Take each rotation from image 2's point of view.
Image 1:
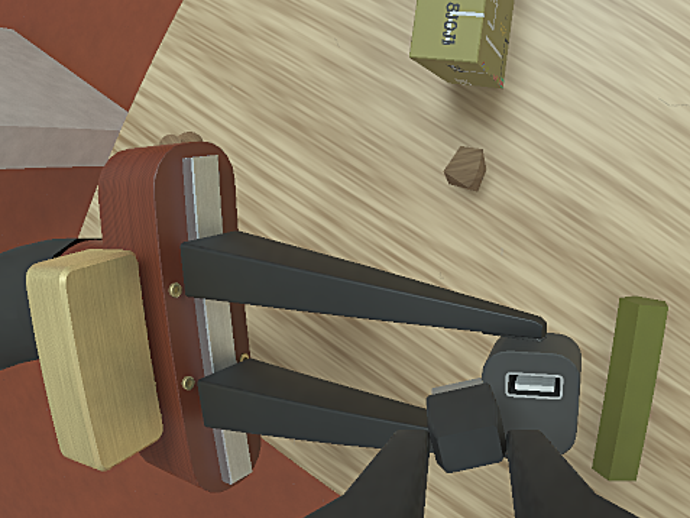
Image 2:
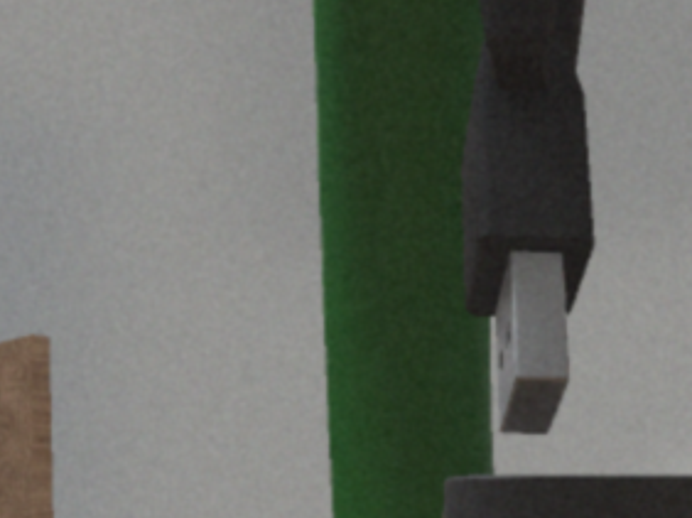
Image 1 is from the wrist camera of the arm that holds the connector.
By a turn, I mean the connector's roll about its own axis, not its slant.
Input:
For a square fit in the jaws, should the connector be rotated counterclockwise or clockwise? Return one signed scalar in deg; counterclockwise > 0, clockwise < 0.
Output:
+12
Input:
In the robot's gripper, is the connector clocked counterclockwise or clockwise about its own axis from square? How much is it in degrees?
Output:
clockwise, 12°
